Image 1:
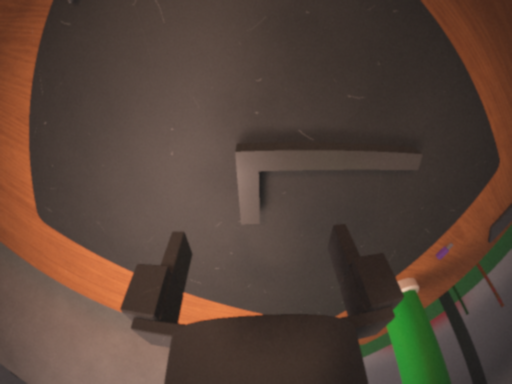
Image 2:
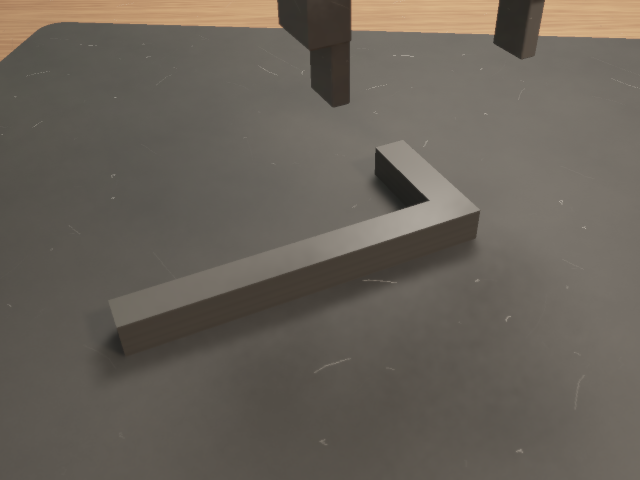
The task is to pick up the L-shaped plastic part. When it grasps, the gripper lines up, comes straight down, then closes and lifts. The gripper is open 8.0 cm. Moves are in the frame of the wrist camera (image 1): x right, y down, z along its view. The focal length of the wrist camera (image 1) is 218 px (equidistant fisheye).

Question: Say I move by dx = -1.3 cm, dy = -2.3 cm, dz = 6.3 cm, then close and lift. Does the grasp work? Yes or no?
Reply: Yes
